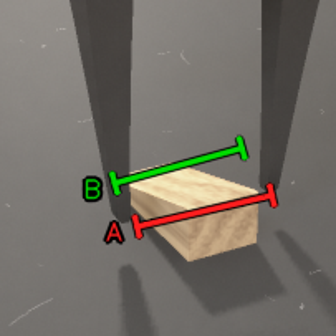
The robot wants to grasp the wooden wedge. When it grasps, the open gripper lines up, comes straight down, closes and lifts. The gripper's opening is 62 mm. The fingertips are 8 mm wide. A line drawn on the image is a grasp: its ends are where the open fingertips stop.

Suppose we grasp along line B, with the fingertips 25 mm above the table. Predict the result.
The fingers miss it, and close on air.
